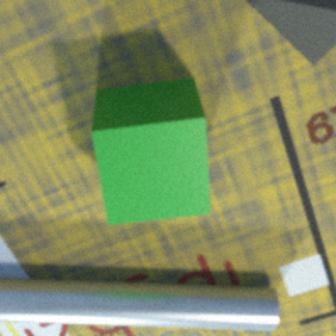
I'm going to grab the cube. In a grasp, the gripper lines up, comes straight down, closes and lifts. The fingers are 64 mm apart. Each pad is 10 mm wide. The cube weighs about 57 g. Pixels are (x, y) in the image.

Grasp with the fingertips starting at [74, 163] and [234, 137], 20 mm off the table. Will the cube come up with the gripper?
Yes.
